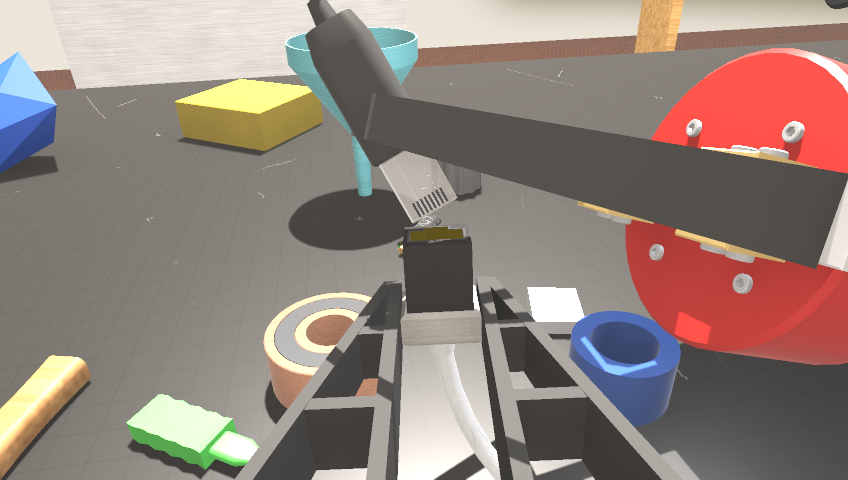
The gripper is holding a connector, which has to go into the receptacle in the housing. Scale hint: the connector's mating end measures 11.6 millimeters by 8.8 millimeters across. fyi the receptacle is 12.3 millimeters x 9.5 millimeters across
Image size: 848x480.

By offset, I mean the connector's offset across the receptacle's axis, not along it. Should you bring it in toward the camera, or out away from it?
In toward the camera
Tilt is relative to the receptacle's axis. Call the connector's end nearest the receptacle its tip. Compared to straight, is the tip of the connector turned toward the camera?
Yes
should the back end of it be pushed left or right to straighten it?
right
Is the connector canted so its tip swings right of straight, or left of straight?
Right
